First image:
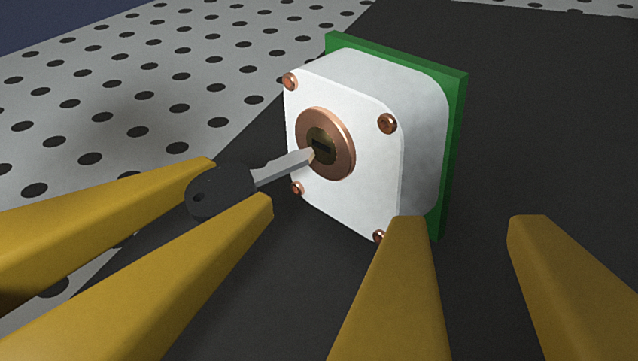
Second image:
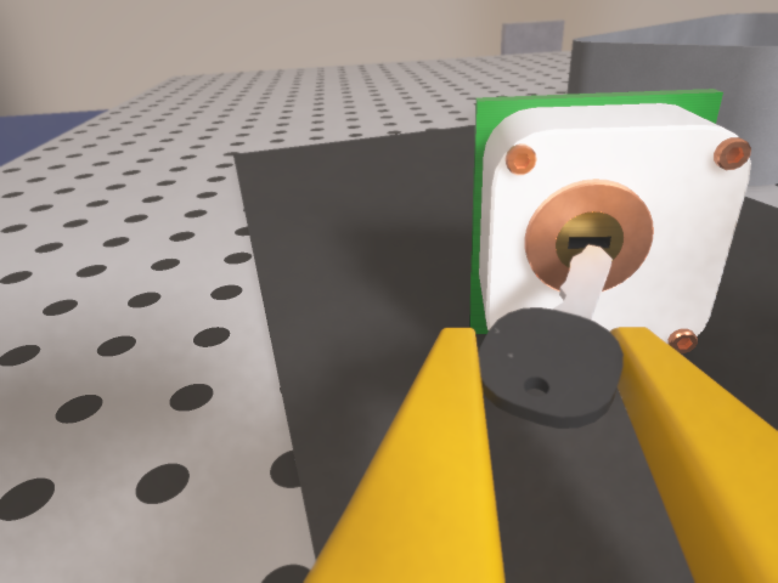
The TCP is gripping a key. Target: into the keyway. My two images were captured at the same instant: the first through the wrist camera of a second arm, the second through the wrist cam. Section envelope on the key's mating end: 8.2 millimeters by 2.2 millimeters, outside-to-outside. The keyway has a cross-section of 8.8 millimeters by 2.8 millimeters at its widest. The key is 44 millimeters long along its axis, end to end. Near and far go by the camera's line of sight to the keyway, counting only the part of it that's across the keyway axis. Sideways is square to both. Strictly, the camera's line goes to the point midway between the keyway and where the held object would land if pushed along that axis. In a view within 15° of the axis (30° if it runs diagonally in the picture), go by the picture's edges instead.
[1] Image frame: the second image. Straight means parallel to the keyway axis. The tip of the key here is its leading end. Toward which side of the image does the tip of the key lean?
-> Right

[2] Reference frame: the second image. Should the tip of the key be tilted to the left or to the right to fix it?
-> The tip should be tilted to the left.

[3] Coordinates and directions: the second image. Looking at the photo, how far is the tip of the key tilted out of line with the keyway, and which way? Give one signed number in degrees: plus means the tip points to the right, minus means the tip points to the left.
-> 29°
